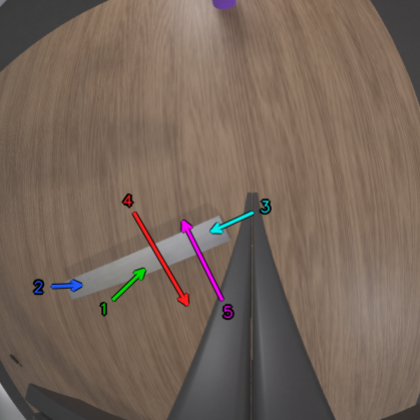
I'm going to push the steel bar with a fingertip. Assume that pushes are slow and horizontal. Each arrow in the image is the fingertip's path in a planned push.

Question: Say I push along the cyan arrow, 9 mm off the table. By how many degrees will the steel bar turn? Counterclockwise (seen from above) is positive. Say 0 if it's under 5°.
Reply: 0

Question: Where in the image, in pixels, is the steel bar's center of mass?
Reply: (131, 266)

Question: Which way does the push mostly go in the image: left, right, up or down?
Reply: left

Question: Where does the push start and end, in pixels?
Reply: From (252, 212) to (212, 231)
